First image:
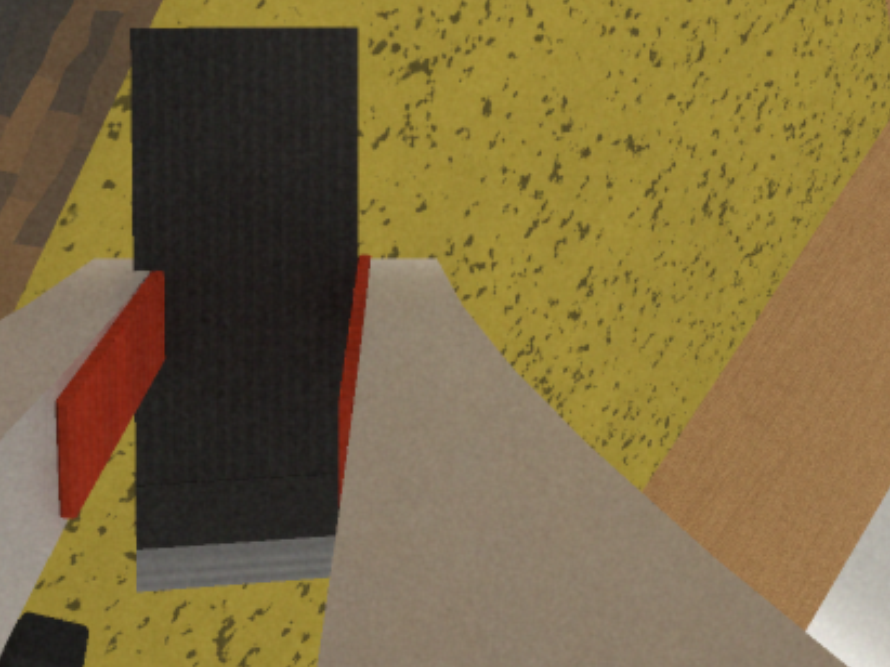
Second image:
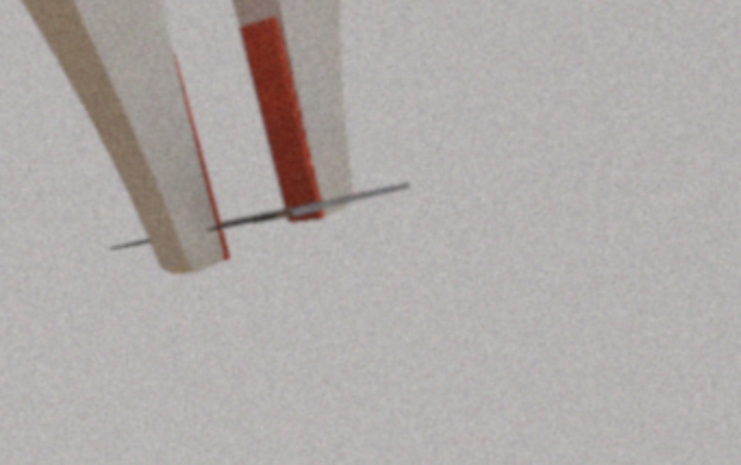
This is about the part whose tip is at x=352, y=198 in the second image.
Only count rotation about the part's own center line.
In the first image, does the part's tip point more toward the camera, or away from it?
away

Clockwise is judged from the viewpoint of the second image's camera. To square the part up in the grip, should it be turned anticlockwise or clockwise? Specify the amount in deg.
anticlockwise, 8°

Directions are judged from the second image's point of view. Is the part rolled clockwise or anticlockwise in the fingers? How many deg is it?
clockwise, 8°
